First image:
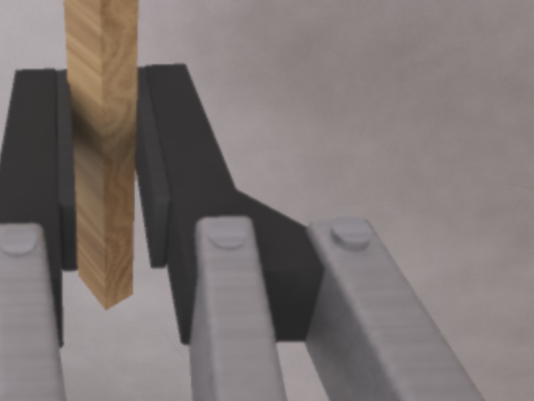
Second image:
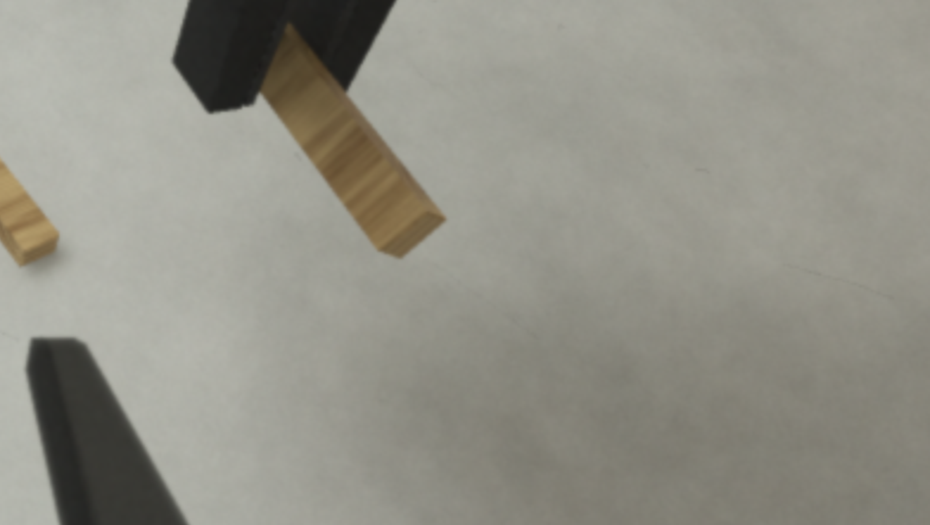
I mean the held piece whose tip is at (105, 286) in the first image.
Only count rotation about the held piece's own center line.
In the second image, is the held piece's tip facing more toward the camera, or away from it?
toward

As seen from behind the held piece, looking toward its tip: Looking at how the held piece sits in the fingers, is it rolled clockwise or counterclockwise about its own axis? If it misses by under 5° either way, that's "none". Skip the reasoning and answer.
counterclockwise

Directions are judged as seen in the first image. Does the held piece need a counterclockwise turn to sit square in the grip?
no

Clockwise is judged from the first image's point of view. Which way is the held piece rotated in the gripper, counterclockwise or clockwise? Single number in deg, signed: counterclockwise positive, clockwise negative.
30.8

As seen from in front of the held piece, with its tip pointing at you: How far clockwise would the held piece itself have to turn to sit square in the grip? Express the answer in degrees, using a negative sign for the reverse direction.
-30.8
